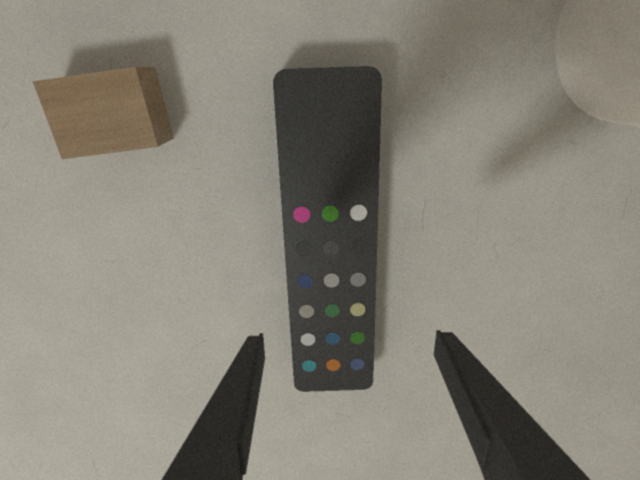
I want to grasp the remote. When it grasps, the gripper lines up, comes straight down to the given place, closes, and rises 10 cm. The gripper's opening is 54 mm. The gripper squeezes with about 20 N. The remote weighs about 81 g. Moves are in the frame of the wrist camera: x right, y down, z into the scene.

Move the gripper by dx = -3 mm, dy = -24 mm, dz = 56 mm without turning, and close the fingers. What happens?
It's held firmly, and lifts cleanly.
